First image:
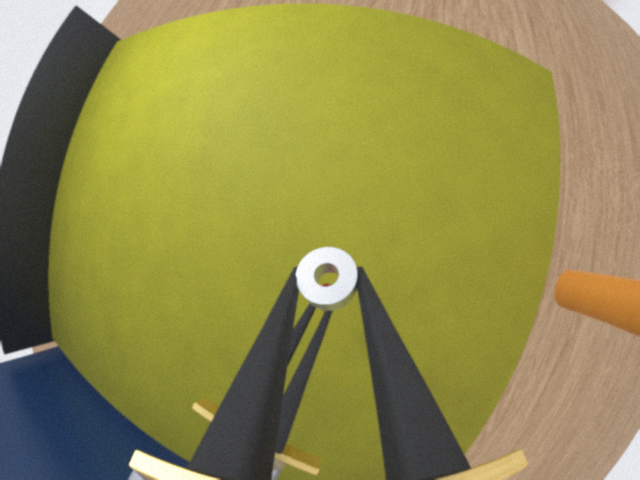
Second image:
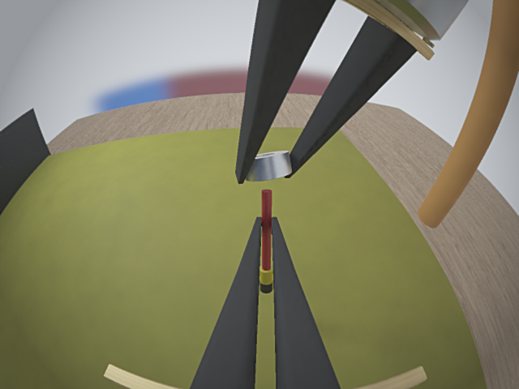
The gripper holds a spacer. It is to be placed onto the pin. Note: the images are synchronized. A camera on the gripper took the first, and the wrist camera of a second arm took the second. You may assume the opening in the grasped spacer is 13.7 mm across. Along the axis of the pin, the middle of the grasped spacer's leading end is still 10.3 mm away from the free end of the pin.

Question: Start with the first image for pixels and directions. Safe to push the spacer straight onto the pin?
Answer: Not yet. Tilt the spacer's rear end 8.0 degrees right and 7.1 degrees down in the image, pivoting on its leading end. Then slide it straight on.
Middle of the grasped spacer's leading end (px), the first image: (329, 283)
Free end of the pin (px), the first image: (326, 289)
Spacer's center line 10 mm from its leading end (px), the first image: (327, 277)
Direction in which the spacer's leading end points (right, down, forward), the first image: [0.15, 0.50, 0.85]
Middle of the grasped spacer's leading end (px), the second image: (268, 175)
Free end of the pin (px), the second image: (266, 190)
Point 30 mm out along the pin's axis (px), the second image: (266, 146)
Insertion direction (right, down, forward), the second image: [0.00, 0.95, 0.32]
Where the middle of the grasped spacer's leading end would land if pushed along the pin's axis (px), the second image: (268, 189)
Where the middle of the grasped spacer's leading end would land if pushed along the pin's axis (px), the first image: (329, 287)

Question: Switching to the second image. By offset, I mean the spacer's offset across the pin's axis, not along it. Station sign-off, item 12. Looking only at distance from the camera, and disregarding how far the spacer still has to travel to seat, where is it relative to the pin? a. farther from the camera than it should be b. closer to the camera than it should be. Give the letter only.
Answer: a

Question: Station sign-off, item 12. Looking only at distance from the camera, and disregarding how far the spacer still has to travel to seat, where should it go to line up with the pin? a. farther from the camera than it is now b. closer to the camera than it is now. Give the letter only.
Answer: b
